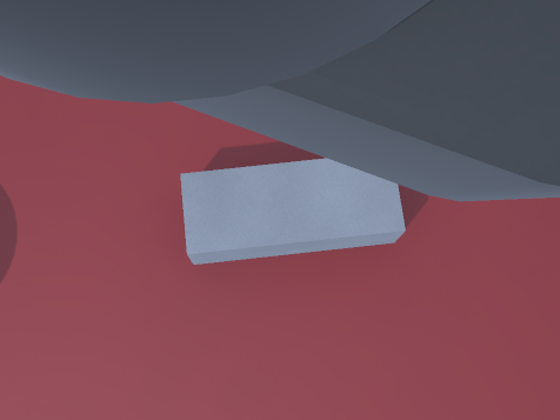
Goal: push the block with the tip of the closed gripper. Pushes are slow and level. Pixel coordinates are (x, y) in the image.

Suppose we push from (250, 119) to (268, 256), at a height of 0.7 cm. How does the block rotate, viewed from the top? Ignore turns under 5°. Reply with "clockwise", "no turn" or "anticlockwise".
anticlockwise
